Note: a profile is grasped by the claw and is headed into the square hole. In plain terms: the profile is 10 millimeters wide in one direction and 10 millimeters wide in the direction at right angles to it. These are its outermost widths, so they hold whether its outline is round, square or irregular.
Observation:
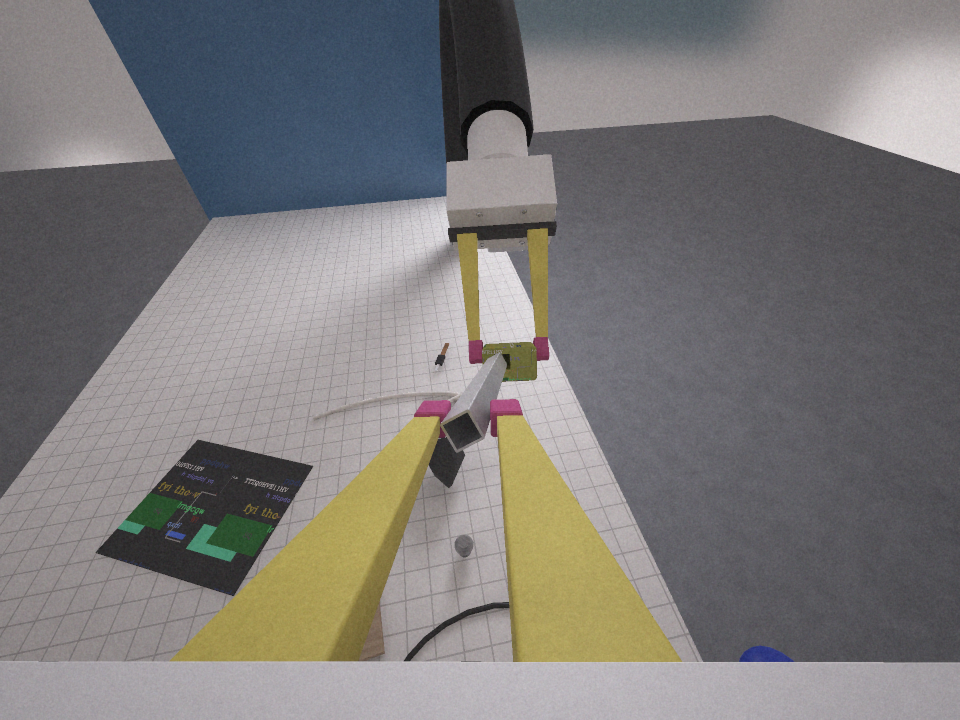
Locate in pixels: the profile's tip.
(497, 362)
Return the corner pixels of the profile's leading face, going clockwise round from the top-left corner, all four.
(486, 359), (500, 351), (507, 365), (494, 372)
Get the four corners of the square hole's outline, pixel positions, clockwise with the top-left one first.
(494, 354), (509, 353), (510, 369), (494, 370)
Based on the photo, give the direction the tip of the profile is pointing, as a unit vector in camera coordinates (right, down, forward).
[0.12, -0.15, 0.98]
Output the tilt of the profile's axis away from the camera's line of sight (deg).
10 degrees
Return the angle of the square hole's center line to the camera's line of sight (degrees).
9 degrees
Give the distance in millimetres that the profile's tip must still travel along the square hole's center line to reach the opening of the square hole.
Can't tell exactly when looking along the axis: probably 0 to 25 mm. A side view would settle it.
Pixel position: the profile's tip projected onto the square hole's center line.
(502, 363)
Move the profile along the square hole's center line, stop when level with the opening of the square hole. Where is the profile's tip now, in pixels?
(497, 360)
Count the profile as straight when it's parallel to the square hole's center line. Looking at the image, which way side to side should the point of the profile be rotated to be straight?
Left
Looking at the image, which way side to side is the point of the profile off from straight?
Right
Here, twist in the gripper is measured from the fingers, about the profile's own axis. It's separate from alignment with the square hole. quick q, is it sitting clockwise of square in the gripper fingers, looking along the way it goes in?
no
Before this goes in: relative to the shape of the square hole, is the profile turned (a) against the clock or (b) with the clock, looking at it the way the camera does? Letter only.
a
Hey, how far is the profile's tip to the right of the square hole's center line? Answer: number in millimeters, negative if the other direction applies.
-3.5
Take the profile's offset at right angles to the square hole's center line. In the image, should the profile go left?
No
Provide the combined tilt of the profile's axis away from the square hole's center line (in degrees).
4 degrees
